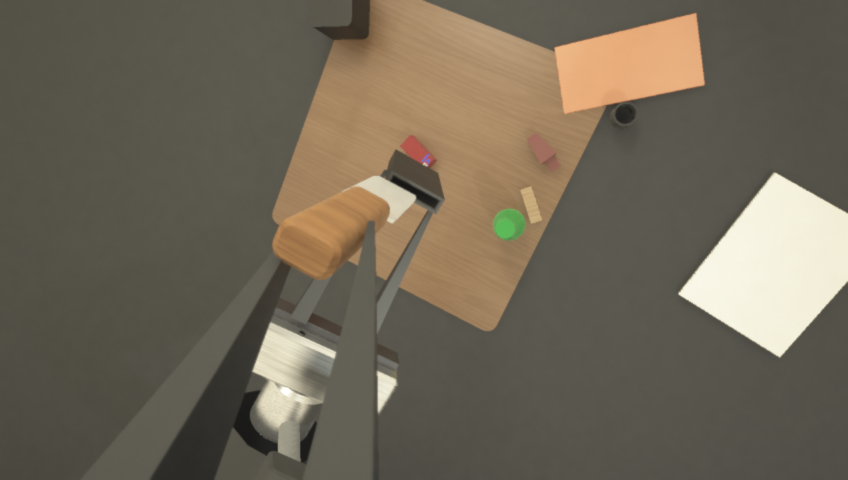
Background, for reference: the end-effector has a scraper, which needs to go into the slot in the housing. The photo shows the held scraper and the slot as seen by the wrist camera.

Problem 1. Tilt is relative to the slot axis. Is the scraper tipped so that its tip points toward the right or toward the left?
Its tip points toward the right.

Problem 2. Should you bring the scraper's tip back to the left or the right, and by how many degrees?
The left, 10°

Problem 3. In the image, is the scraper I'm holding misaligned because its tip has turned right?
Yes

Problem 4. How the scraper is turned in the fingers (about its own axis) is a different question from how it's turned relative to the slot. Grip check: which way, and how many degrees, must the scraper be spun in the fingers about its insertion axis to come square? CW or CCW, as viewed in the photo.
CCW 28°

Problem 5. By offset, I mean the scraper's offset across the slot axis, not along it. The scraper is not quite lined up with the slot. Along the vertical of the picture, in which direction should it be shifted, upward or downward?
Downward

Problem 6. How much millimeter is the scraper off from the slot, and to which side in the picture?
10 mm to the left

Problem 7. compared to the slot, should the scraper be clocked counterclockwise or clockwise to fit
clockwise

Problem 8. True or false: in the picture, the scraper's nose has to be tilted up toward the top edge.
True
